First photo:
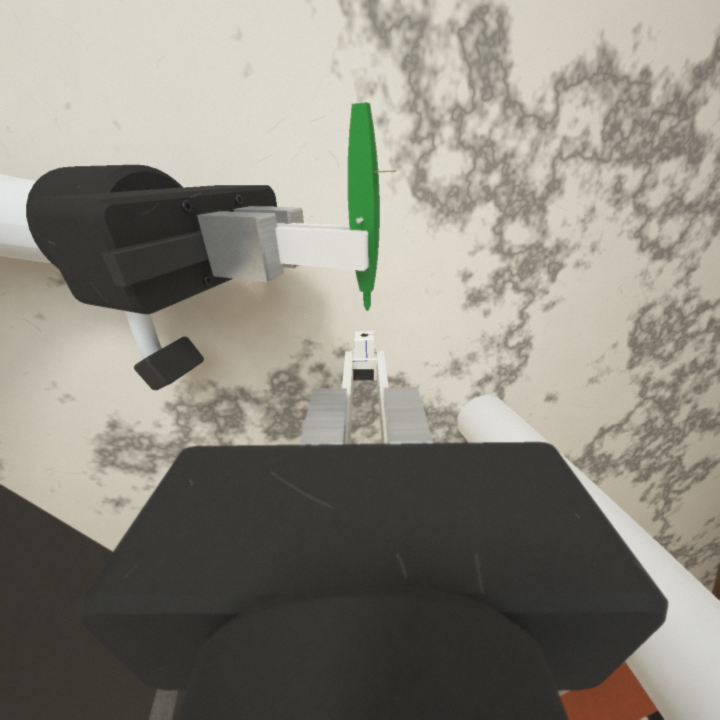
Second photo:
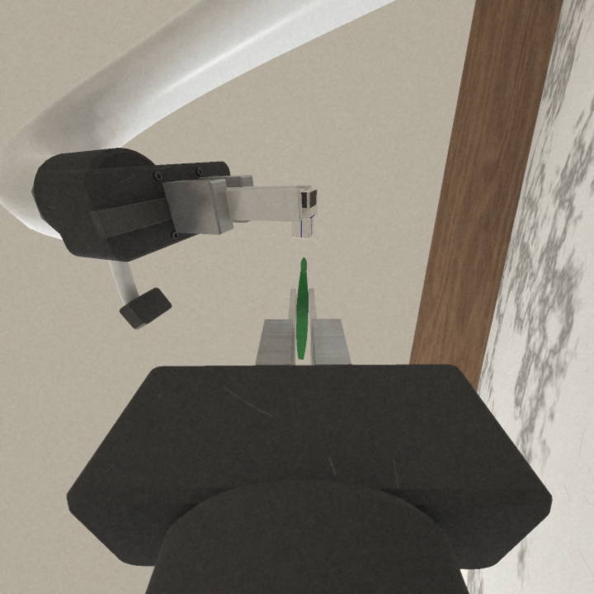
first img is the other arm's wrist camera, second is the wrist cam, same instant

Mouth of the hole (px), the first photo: (364, 335)
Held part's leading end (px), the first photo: (367, 310)
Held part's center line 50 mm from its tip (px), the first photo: (363, 194)
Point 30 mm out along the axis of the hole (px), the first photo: (363, 276)
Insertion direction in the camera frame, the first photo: [0.02, 0.85, 0.53]
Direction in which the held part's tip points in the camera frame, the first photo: [0.04, 0.83, 0.55]
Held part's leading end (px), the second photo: (304, 257)
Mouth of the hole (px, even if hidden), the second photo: (302, 236)
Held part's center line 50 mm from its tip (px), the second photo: (301, 326)
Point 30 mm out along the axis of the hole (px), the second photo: (303, 283)
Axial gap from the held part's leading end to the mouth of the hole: 13.5 mm
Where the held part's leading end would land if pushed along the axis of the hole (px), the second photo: (303, 235)
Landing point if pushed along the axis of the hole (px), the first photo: (367, 335)
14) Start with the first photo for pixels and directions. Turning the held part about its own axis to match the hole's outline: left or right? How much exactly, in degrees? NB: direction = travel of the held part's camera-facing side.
Unclear from this view: probably between 9° right and 47° right. A closer look or another angle would help.
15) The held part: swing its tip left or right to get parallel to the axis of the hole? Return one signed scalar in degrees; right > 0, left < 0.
-1
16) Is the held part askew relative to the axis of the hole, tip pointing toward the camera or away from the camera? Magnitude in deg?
Away, 2°
